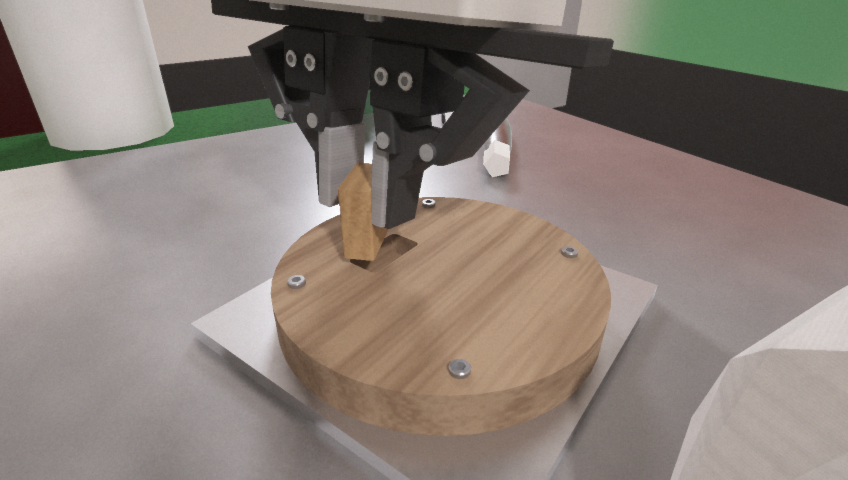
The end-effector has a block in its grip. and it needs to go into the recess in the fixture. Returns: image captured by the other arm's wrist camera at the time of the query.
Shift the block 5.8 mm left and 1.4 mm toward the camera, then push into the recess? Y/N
No. That move goes the wrong way. Roll the block 28 deg clockwise, as seen from its top. Shift the block 5.8 mm right and 1.4 mm toward the camera. Then slide it straight in.

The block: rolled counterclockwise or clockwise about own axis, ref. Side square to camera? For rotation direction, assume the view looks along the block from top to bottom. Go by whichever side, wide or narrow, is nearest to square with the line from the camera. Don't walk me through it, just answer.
clockwise

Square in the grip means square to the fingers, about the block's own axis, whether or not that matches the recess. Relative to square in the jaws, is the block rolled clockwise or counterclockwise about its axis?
counterclockwise

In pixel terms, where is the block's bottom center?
x=367, y=242

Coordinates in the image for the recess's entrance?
x=384, y=252

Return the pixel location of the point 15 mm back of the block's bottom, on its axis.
x=364, y=202

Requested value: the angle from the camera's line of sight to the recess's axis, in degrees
58

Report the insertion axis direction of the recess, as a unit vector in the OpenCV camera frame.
[-0.01, 0.85, 0.52]

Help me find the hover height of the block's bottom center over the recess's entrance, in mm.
3.4

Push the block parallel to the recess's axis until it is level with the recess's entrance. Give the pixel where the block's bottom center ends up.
x=367, y=250

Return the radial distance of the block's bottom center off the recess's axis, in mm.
5.9
